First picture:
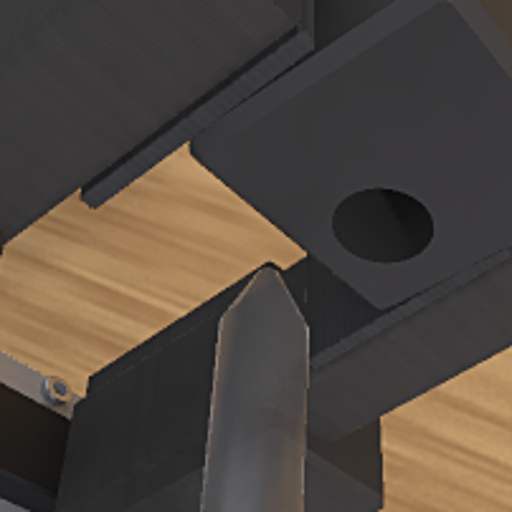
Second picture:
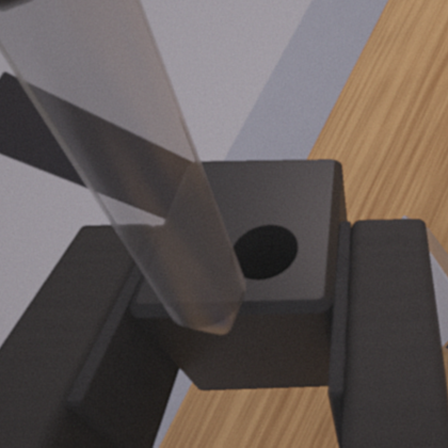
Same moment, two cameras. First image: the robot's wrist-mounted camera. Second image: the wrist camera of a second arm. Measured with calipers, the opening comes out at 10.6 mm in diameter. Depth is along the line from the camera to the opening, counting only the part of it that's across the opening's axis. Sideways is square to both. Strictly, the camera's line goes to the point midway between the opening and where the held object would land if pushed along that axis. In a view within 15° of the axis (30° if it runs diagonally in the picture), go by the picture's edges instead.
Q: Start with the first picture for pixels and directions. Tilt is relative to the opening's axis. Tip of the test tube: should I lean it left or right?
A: Right.

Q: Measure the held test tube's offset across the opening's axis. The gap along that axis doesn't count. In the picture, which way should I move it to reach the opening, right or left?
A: right

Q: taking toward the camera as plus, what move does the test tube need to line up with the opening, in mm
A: +7 mm

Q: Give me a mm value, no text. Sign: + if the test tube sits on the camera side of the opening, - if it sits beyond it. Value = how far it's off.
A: -7

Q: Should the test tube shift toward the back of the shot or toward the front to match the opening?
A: Toward the front

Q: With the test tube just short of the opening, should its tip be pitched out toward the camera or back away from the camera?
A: Out toward the camera

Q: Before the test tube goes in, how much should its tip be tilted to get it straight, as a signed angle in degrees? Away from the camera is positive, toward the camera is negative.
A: -2°
